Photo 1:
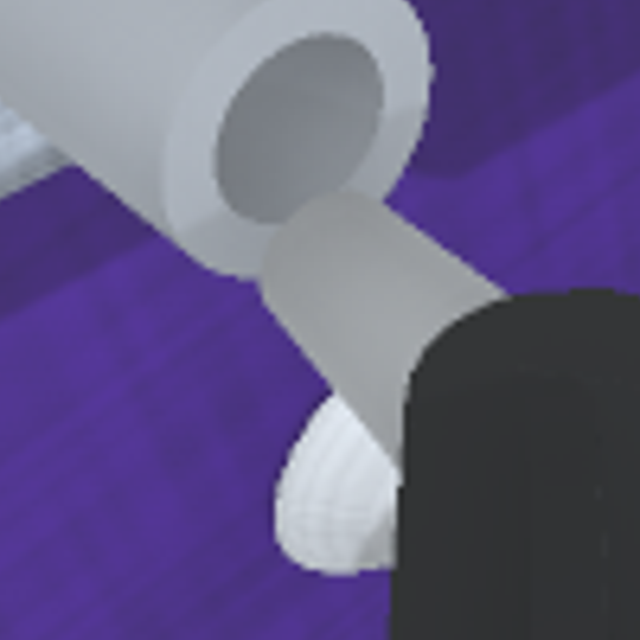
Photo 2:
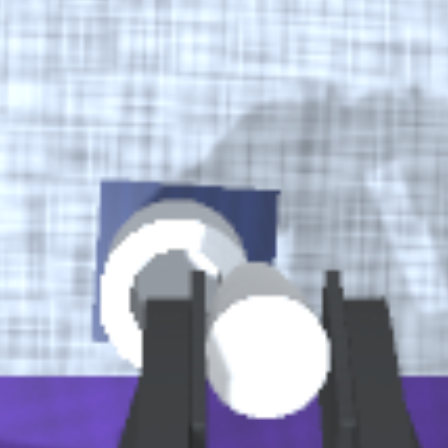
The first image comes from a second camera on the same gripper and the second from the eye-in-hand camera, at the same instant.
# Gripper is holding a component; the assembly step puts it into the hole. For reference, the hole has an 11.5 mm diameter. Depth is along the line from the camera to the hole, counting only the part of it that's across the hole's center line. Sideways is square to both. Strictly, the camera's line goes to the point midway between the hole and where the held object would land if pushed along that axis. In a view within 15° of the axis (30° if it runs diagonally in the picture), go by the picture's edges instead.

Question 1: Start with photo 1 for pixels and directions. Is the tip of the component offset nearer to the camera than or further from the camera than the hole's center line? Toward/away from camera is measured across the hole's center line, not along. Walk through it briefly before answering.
Tip at (326, 257), hole at (300, 130)
Gap along the axis ≈ 0.6 mm
Pushed straight in, it lands at (320, 252)
Its miss has a component of 89.2 px further from the camera
Scale that way ≈ 11.95 px/mm
Offset = 89.2 / 11.95 = 7.5 mm
Final answer: Further

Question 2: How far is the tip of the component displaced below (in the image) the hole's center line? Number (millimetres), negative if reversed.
4.8

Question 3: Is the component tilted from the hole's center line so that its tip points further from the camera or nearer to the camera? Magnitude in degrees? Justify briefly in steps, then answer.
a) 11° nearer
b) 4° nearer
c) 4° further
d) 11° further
Tip at (326, 257)
10 mm back along its center line: (421, 348)
If it were straight, that would be at (437, 342)
The difference has a component of 8.4 px nearer to the camera
At about 11.22 px/mm, that's 8.4 / 11.22 = 0.7 mm
Its rear end leans asin(0.7 / 10) = 4° that way, so its tip points further from the camera
Final answer: c

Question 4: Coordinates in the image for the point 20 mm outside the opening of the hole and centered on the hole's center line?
(540, 304)

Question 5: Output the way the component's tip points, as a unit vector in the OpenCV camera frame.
[-0.55, -0.51, 0.66]

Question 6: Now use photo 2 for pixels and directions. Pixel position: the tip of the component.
(254, 299)

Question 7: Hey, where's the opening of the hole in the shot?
(178, 299)

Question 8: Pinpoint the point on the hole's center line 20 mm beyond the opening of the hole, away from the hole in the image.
(178, 313)

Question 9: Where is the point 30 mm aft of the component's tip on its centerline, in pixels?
(266, 355)

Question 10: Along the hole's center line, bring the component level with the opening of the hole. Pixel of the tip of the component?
(254, 298)

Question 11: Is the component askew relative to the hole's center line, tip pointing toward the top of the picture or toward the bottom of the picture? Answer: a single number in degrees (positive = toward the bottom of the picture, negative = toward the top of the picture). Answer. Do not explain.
-6

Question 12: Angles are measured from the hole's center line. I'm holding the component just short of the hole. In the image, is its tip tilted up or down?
Up
